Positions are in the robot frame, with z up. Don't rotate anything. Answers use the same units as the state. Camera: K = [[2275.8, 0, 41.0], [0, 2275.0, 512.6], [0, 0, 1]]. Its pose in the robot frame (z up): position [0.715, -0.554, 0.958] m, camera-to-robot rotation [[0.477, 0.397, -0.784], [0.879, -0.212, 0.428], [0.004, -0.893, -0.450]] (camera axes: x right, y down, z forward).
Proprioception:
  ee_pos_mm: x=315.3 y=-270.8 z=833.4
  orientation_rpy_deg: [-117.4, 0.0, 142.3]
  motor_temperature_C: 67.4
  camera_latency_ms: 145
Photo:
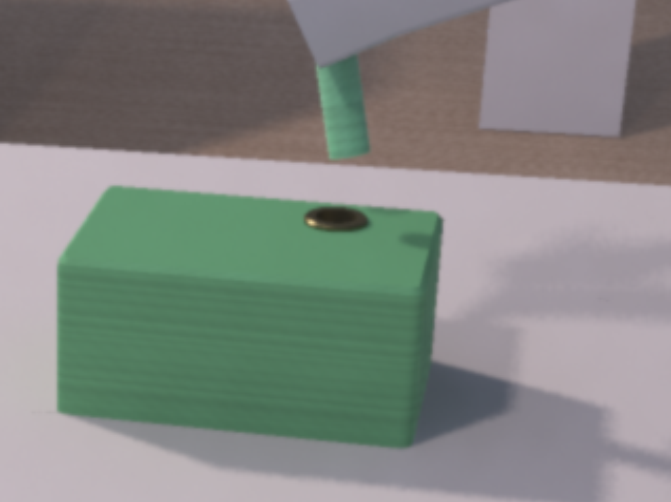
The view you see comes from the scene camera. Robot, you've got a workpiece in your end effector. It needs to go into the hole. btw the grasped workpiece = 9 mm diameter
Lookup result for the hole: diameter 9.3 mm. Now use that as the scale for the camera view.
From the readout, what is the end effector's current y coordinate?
-270.8 mm
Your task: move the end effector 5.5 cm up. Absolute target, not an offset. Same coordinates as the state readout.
x=315.3 y=-270.8 z=888.4
